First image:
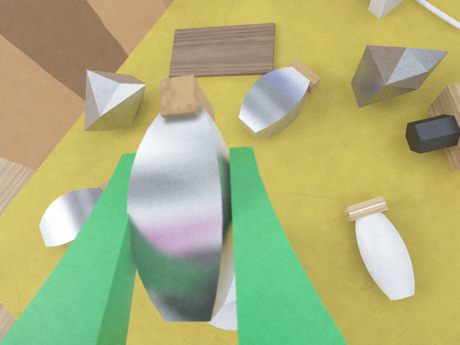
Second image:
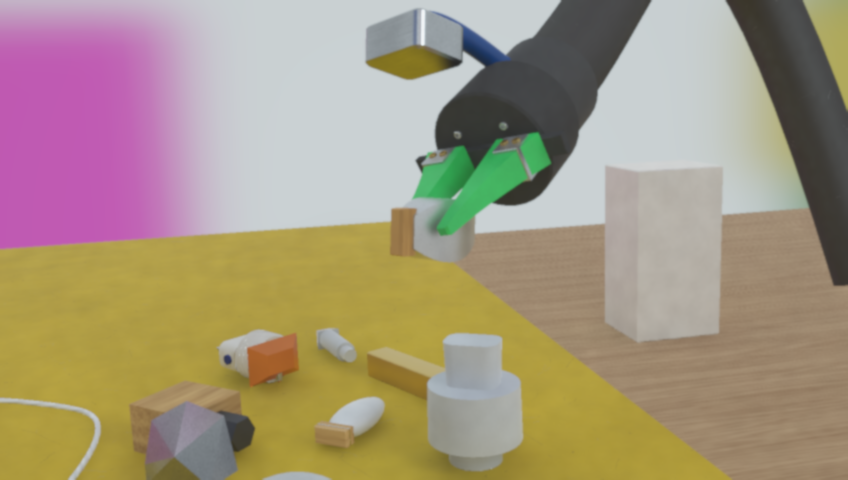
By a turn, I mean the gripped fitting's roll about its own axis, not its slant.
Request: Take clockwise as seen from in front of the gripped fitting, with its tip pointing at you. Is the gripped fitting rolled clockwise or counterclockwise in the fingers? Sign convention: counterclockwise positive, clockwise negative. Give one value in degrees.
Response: -9

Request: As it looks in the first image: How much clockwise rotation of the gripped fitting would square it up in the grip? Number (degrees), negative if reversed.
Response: 9
